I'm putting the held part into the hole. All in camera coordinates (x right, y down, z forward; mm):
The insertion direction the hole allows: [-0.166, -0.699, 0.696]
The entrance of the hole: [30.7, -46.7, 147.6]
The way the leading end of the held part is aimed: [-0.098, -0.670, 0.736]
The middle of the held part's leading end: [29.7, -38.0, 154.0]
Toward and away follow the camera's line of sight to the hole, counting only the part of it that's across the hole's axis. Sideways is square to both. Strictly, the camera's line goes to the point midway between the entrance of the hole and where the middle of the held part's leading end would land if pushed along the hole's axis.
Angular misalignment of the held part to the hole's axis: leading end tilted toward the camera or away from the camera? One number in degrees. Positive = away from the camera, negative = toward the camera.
+5

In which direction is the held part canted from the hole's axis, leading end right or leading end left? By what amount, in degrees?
right, 2 degrees

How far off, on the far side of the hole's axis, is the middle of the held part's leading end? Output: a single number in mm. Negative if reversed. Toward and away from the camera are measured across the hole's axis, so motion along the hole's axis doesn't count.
+8

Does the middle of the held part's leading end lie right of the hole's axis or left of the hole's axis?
left
